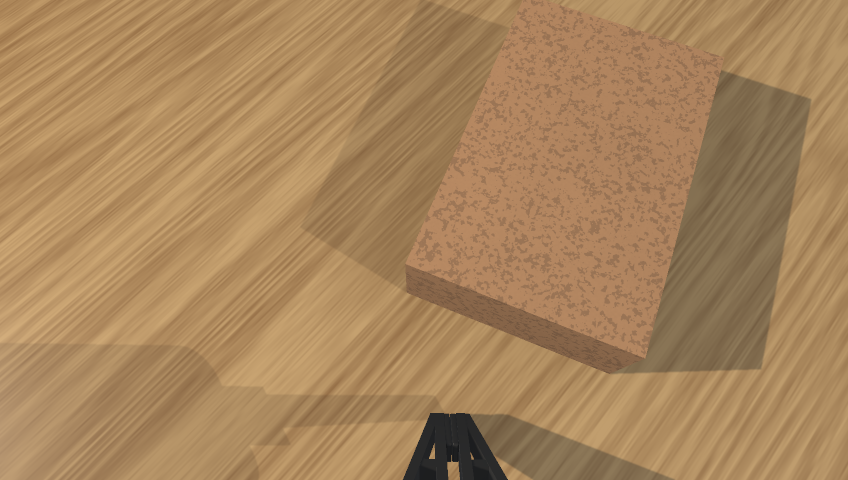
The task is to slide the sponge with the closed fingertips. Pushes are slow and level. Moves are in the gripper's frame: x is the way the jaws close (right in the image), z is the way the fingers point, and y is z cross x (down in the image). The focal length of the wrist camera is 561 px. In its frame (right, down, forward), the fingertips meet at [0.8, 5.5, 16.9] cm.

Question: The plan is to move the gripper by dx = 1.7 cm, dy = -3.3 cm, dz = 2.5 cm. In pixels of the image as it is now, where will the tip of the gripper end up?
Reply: [499, 289]

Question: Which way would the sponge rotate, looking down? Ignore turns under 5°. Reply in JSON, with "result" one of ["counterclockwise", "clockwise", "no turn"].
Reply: {"result": "no turn"}

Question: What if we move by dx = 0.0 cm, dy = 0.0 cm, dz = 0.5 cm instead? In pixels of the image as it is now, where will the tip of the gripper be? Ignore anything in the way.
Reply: [448, 412]

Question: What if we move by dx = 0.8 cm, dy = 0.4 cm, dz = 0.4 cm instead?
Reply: [475, 426]

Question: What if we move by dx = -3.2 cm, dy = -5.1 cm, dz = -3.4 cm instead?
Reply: [319, 305]
